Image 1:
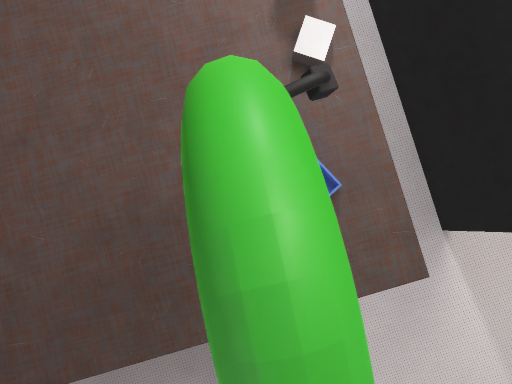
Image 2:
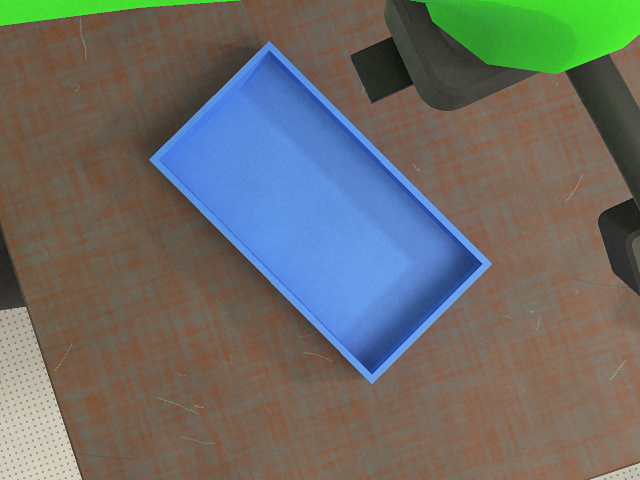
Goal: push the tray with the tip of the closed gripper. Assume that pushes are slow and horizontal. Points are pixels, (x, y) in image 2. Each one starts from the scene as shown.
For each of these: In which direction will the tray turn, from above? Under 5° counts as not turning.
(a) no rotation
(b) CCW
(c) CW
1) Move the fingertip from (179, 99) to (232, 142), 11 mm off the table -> a
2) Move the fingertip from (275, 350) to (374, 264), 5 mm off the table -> b
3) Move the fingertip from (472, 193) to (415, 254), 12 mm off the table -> c
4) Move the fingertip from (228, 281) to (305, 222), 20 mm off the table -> a
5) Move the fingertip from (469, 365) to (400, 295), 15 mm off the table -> a
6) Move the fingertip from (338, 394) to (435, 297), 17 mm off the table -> b
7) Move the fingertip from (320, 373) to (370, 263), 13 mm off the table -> b
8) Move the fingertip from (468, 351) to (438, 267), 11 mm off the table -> b
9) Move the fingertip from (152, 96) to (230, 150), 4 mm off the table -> a
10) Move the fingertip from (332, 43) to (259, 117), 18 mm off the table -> b
